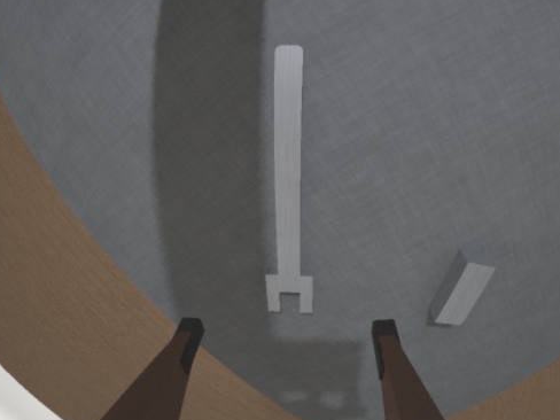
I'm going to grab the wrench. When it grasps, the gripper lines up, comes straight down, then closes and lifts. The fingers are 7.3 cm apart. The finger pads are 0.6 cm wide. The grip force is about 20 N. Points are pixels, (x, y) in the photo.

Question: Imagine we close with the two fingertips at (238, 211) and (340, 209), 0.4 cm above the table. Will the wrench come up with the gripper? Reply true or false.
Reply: true
